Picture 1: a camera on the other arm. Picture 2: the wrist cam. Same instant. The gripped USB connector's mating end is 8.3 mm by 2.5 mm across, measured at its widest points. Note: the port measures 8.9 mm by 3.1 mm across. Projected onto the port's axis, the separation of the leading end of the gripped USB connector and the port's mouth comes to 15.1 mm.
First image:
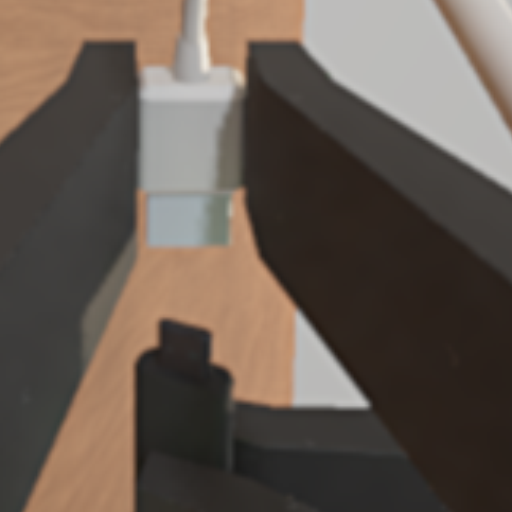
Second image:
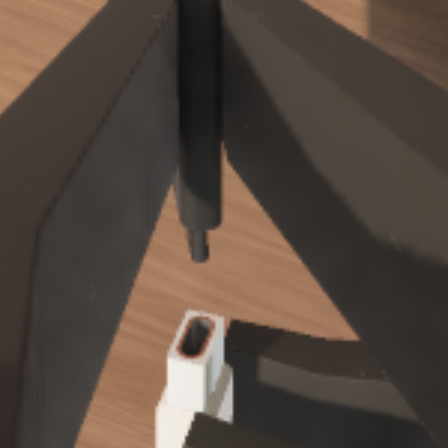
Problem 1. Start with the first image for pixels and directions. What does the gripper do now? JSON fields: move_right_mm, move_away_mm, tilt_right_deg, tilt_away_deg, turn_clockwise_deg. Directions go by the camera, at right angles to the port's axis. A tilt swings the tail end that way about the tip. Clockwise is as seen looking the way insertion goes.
{"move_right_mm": 0.0, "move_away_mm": 0.0, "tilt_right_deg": 0, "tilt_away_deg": -1, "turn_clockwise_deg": 23}
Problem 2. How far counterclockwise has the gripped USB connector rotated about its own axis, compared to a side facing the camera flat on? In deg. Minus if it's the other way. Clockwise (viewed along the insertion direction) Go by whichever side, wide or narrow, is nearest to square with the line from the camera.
18
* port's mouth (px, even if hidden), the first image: [186, 233]
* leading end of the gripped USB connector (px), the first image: [184, 327]
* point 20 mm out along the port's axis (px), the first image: [184, 356]
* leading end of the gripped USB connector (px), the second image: [197, 247]
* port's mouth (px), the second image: [196, 336]
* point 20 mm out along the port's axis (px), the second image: [197, 217]
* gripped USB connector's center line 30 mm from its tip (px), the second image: [195, 57]
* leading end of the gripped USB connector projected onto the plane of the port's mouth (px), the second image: [196, 337]
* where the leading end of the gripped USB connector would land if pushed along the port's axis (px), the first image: [186, 233]
